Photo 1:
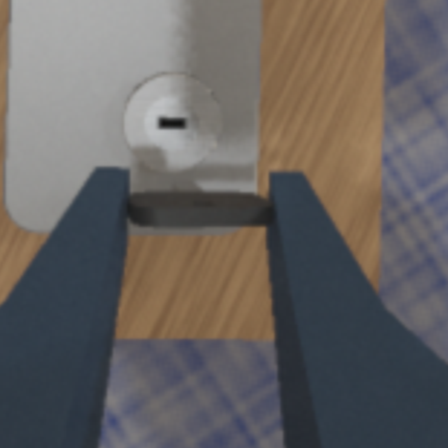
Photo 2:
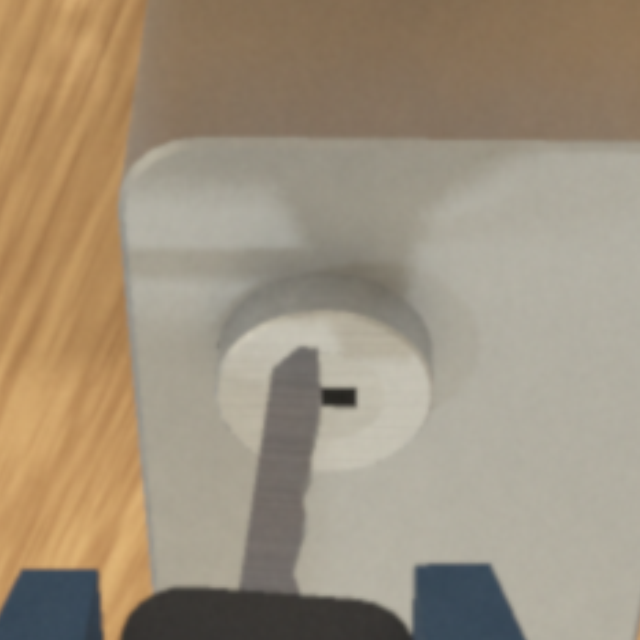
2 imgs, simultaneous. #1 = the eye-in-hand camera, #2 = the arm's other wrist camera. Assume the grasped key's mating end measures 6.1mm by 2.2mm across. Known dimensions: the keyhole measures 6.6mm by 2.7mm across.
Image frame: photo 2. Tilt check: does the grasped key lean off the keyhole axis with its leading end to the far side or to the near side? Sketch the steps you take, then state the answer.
If it were straight, the grasped key would be seen about 42° from end-on
It's seen about 47° from end-on
Its back end leans 47 - 42 = 5° to the far side, so its leading end points to the near side
So: near side
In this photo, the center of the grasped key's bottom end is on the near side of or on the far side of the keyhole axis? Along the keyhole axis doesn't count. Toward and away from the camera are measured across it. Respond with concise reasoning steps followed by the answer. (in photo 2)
Leading end at (308, 354), keyhole at (324, 397)
Gap along the axis ≈ 7.2 mm
Pushed straight in, it lands at (309, 303)
Its miss has a component of 92.7 px to the near side
Scale that way ≈ 7.66 px/mm
Offset = 92.7 / 7.66 = 12.1 mm
So: near side
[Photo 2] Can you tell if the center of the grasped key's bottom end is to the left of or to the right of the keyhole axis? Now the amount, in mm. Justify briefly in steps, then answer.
Leading end at (308, 354), keyhole at (324, 397)
Gap along the axis ≈ 7.2 mm
Pushed straight in, it lands at (309, 303)
Its miss has a component of 16.4 px left
Scale that way ≈ 10.26 px/mm
Offset = 16.4 / 10.26 = 1.6 mm
So: 1.6 mm left
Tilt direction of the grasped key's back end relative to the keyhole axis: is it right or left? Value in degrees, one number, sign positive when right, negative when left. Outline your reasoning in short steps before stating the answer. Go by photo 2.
Leading end at (308, 354)
30 mm back along its center line: (272, 621)
If it were straight, that would be at (302, 601)
The difference has a component of 30.0 px left
At about 12.24 px/mm, that's 30.0 / 12.24 = 2.5 mm
Its back end leans asin(2.5 / 30) = 5° that way, so its leading end points right
So: -5
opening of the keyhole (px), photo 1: (172, 123)
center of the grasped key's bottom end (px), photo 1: (177, 184)
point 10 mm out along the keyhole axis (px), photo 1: (172, 129)
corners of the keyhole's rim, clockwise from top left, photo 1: (157, 116), (187, 117), (186, 129), (156, 128)
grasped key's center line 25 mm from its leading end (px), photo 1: (189, 198)
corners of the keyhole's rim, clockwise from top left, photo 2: (291, 386), (357, 387), (357, 407), (291, 406)
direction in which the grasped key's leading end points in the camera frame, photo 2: [0.09, -0.76, 0.64]
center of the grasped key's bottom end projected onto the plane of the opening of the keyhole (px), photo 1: (177, 177)
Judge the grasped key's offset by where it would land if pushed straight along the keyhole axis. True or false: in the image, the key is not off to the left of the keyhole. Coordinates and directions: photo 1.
True
